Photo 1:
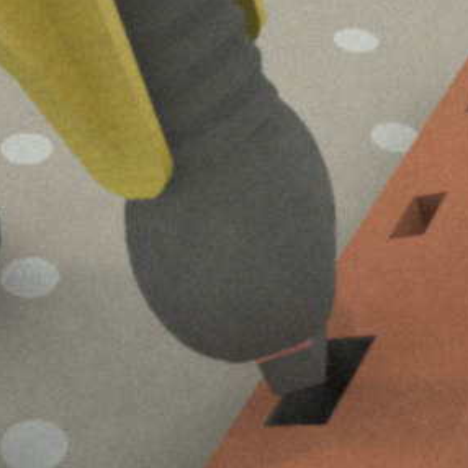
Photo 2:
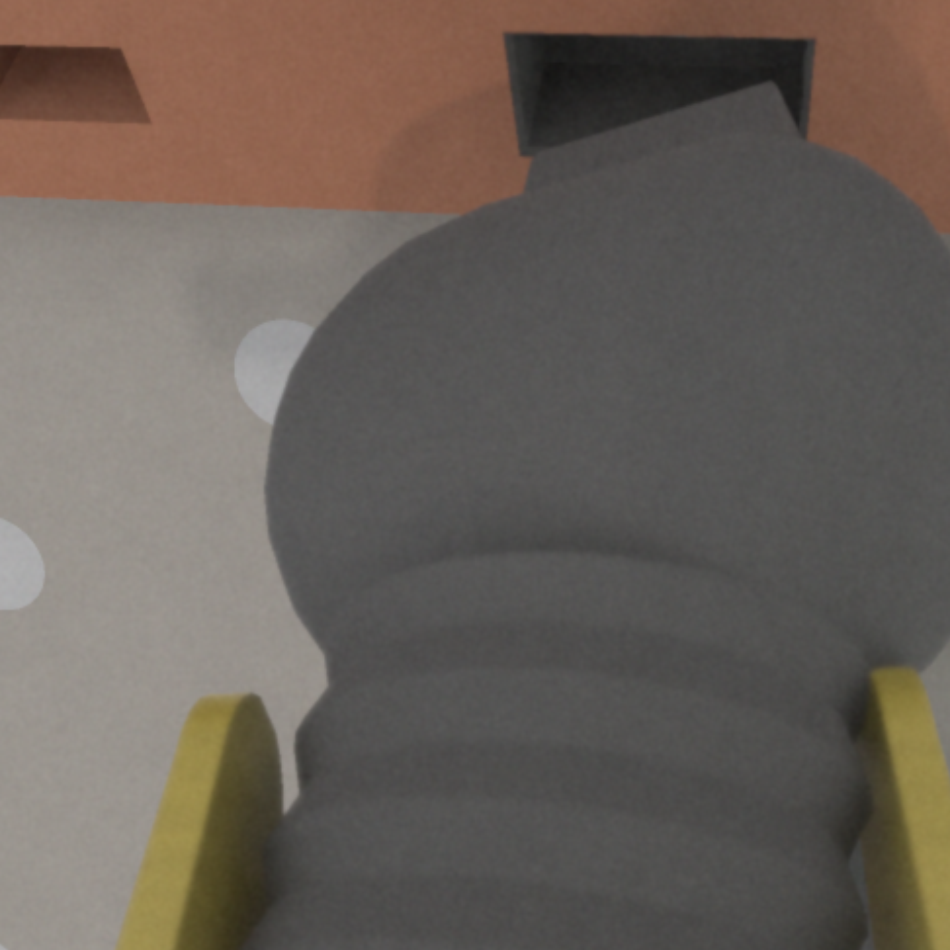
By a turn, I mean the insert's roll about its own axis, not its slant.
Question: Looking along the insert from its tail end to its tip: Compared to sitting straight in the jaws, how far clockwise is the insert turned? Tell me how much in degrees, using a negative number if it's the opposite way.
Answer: -25
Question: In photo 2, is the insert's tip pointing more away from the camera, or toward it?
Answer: away
